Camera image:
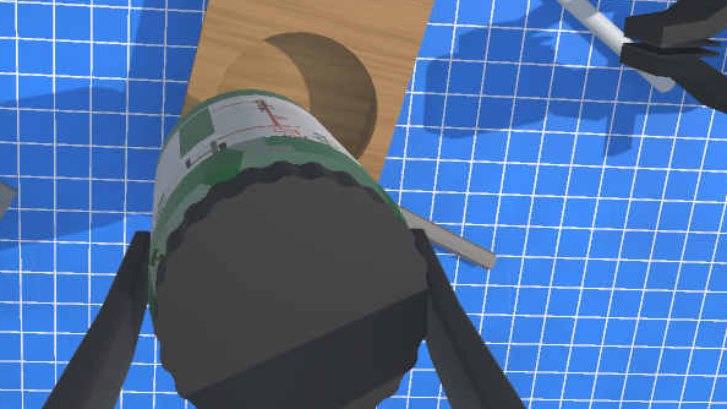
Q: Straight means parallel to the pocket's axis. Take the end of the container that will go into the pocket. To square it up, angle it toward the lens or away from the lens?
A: Toward the lens
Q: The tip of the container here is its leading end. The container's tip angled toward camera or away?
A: away
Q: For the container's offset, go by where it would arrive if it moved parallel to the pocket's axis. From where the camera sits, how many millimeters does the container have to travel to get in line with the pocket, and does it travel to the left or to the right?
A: 23.1 mm, to the right
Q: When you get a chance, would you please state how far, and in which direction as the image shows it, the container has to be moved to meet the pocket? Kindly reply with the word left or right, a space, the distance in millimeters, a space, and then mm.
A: right 23.1 mm
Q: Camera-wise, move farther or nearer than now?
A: Nearer
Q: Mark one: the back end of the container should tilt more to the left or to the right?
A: left
